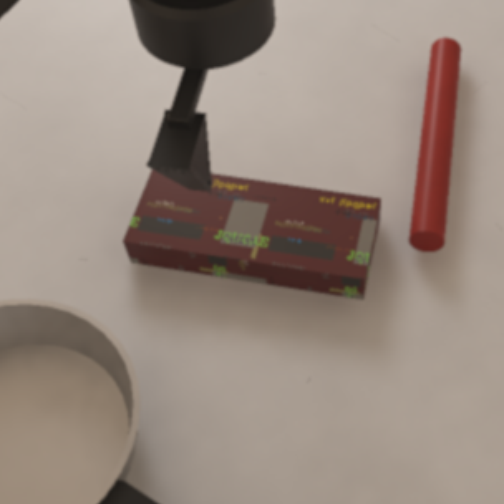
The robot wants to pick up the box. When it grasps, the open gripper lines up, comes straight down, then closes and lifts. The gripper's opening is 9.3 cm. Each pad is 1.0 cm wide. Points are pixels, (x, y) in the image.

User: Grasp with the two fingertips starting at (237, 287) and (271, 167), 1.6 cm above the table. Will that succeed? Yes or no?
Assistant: Yes
